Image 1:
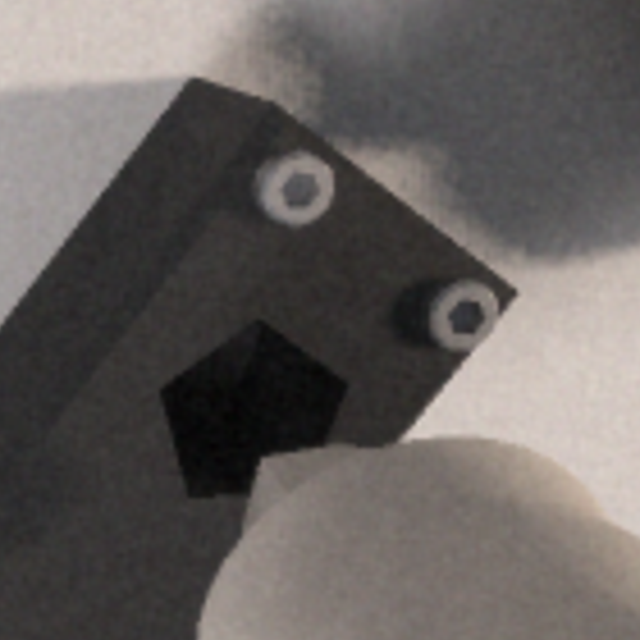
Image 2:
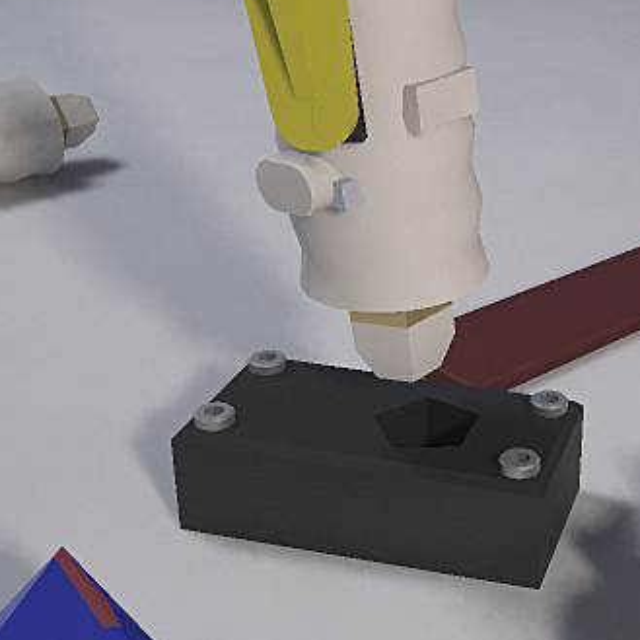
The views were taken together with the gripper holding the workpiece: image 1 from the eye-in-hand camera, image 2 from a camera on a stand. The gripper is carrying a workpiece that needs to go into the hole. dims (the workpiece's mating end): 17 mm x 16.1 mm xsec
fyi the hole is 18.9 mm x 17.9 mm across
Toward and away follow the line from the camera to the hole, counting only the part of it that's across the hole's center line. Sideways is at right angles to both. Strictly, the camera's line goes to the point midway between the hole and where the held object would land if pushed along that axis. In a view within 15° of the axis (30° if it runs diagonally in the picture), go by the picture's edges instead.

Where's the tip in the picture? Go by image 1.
x=301, y=497
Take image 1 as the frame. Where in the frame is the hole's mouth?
x=252, y=417
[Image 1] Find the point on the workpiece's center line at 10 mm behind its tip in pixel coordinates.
x=356, y=559
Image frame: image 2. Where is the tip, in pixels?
x=407, y=367
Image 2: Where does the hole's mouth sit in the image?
x=426, y=423
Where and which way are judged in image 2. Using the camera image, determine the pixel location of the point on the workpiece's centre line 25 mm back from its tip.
x=389, y=233
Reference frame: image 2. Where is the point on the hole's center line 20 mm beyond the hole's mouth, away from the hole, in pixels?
x=426, y=321
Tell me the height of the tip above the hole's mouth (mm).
11.4 mm
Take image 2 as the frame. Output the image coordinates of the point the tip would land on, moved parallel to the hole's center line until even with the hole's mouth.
x=408, y=424
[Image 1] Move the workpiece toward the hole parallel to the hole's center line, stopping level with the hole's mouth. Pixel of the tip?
x=243, y=448
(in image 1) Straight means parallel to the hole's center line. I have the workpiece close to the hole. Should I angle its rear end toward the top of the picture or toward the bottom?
Top
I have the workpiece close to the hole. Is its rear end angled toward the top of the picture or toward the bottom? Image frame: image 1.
Bottom
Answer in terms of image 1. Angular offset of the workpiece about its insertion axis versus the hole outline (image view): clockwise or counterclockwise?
clockwise
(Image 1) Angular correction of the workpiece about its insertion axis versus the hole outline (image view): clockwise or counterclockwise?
counterclockwise
